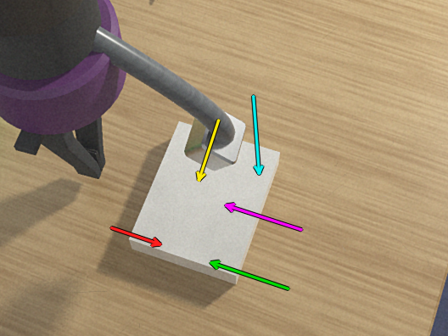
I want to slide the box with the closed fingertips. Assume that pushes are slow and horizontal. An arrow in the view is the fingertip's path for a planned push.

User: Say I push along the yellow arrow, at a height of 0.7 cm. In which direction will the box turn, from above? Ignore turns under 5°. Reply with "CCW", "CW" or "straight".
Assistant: CCW

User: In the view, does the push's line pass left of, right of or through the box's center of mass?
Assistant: Left of it

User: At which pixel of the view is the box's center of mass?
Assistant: [206, 200]

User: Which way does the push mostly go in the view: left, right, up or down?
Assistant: down

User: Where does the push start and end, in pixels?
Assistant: From [218, 120] to [199, 179]
